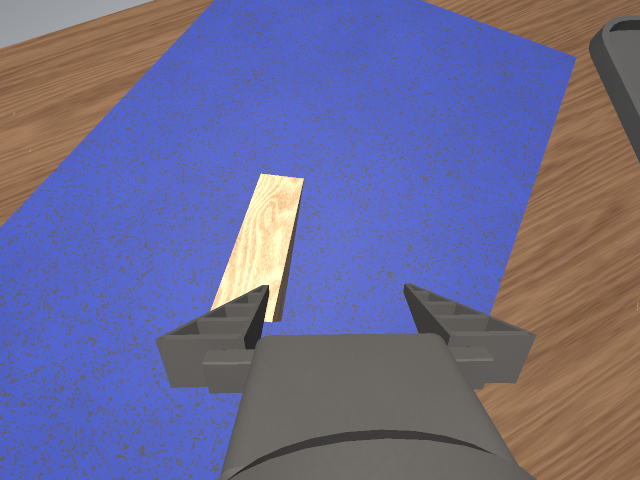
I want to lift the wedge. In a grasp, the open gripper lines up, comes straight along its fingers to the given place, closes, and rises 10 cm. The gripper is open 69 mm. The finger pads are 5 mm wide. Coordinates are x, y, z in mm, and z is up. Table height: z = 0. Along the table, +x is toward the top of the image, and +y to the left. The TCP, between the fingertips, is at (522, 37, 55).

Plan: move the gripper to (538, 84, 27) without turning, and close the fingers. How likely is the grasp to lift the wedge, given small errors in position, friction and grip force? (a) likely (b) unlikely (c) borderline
a

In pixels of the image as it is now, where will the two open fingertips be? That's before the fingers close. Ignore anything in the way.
(202, 268) and (311, 268)

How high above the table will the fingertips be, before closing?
27 mm

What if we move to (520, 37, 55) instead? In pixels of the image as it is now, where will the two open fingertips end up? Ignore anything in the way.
(268, 294) and (404, 293)

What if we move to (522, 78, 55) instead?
(187, 289) and (323, 287)
